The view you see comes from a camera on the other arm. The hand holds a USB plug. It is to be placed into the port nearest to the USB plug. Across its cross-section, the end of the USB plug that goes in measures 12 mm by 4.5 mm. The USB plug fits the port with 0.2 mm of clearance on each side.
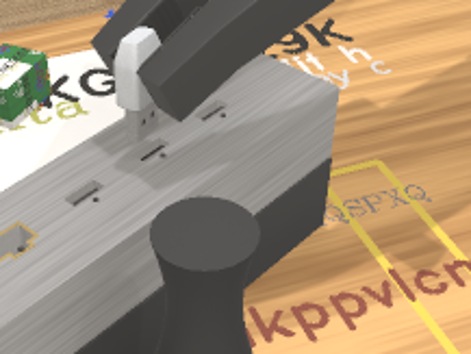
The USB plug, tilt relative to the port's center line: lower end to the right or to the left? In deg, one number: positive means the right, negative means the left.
-1

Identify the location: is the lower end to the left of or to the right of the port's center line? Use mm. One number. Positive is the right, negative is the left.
-2

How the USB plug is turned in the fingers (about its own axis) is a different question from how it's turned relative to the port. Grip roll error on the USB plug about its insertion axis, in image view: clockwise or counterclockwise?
counterclockwise

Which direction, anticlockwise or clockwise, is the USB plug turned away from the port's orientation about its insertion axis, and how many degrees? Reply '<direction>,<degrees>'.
anticlockwise,14

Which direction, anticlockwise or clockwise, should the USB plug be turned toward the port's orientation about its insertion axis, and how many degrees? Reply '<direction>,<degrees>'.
clockwise,14

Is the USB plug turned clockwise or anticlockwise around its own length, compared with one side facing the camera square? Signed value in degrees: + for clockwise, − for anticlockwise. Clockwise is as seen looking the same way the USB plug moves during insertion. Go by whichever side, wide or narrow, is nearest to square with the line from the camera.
+33

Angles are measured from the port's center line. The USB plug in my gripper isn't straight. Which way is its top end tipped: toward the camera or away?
Away from the camera.
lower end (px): (142, 133)
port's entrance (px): (150, 149)
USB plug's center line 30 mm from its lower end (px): (138, 41)
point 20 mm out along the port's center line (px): (148, 95)
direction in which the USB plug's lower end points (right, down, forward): [0.04, 0.76, 0.64]
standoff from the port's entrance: 8 mm
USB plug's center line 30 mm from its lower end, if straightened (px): (137, 45)
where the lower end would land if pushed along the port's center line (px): (143, 154)
